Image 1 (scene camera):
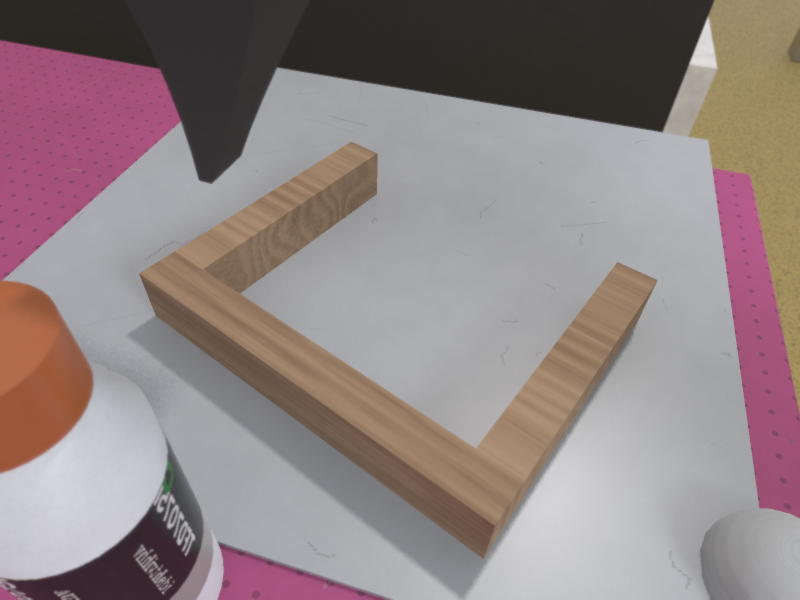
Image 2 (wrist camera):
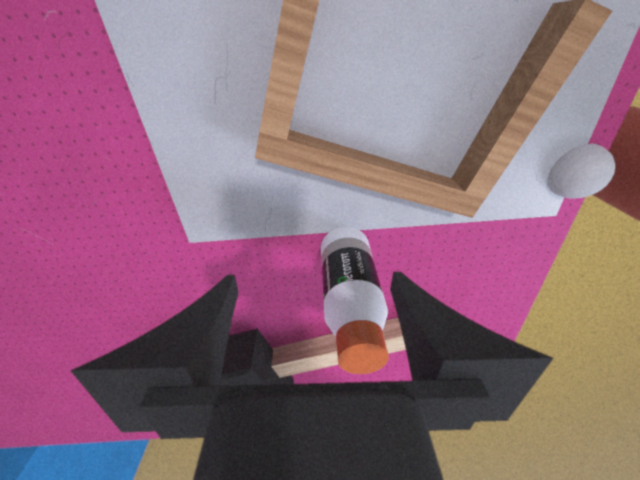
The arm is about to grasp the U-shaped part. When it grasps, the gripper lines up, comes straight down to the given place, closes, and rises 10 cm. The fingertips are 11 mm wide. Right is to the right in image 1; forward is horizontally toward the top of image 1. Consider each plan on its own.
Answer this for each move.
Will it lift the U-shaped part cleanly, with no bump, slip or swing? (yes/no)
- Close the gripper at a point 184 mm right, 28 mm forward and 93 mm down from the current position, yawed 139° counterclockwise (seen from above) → no
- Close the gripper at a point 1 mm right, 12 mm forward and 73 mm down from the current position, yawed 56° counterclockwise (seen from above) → no
